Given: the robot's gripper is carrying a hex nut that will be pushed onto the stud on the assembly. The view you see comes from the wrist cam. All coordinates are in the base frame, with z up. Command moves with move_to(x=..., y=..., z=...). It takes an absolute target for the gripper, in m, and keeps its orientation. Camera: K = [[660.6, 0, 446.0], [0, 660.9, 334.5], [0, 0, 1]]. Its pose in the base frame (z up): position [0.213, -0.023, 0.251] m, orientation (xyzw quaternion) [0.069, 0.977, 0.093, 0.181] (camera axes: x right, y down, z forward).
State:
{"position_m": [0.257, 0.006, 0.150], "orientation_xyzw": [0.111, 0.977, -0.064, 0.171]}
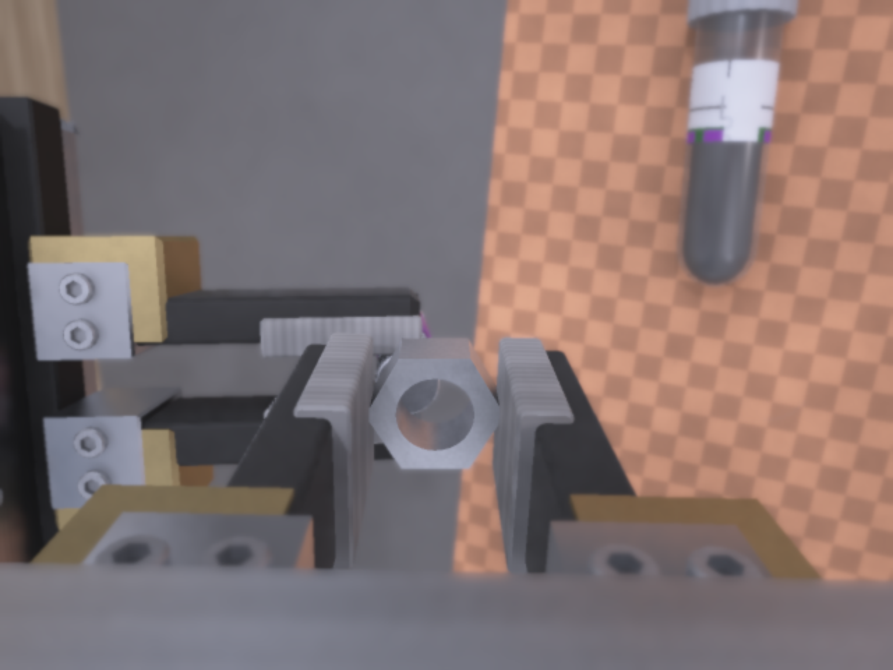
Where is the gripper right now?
[0.257, 0.006, 0.150]

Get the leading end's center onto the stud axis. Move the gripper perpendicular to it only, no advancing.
move_to(x=0.261, y=0.005, z=0.152)

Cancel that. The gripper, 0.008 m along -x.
move_to(x=0.249, y=0.006, z=0.150)

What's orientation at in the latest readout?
[0.111, 0.977, -0.064, 0.171]
